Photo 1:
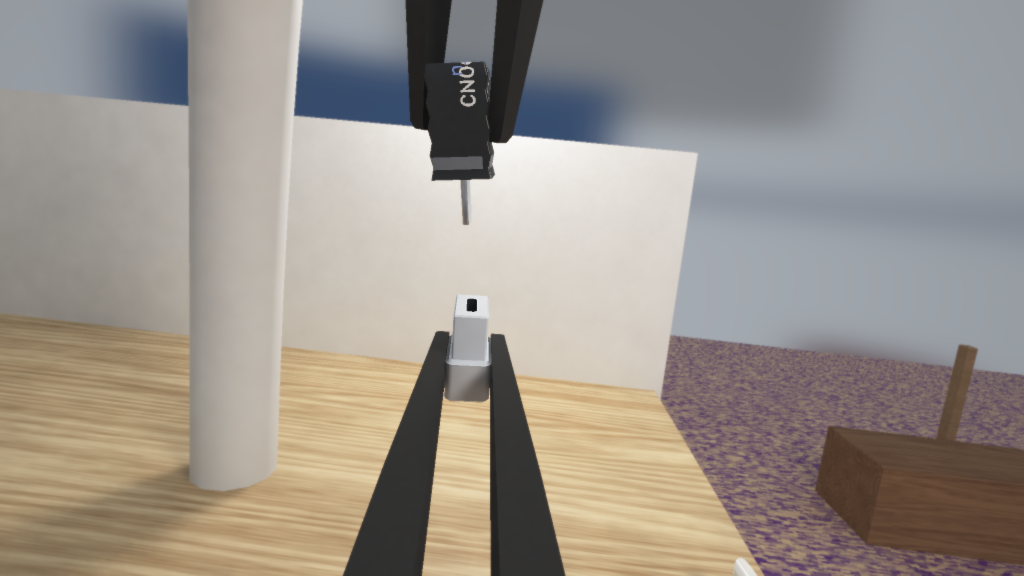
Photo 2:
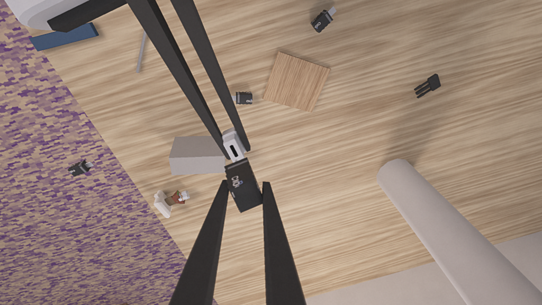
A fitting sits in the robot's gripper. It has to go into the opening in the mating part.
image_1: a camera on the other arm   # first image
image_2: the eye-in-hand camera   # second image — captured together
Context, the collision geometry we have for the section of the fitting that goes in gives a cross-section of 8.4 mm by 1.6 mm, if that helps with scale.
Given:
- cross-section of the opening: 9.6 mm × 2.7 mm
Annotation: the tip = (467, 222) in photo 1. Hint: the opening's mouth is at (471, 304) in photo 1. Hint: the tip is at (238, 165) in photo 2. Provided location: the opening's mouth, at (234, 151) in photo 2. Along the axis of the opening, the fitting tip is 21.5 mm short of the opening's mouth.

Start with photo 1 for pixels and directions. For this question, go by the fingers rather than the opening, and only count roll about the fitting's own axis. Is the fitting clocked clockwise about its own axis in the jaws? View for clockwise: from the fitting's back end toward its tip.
No
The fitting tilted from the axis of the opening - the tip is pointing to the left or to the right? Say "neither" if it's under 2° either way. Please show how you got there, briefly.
Tip at (467, 222)
30 mm back along its center line: (460, 95)
If it were straight, that would be at (474, 96)
The difference has a component of 13.3 px to the left
At about 4.29 px/mm, that's 13.3 / 4.29 = 3.1 mm
Its back end leans asin(3.1 / 30) = 6° that way, so its tip points to the right
So: Right
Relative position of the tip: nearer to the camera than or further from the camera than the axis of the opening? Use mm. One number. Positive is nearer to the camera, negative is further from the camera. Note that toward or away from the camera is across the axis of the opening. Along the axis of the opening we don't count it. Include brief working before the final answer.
Photo 1: tip at (467, 222), opening at (471, 304)
Photo 2: tip at (238, 165), opening at (234, 151)
Let g be the gap along the axis, d the offset away from photo 1's camera, and s the offset to the right in photo 1
s ≈ -2.3 mm
In photo 1 it looks 20.7 mm out along the axis: 0.93 g + 0.36 d = 20.7
In photo 2 it looks 8.6 mm out along the axis: 0.38 g + 0.82 d + 0.43 s = 8.6
Solving: g = 21.6 mm, d = 1.7 mm
So: -1.7
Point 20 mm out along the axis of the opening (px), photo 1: (476, 230)
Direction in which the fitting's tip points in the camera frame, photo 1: [0.03, 0.96, 0.28]
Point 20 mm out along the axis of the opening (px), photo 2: (233, 163)
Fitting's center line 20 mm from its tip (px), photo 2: (242, 180)
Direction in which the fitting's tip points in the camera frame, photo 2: [-0.23, -0.39, 0.89]
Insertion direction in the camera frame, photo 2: [-0.12, -0.39, 0.91]
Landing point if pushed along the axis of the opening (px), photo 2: (238, 151)
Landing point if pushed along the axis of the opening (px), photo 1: (463, 302)
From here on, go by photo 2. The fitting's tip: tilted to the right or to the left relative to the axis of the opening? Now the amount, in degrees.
7° left
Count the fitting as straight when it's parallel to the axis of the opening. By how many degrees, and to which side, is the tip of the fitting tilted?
7° to the left
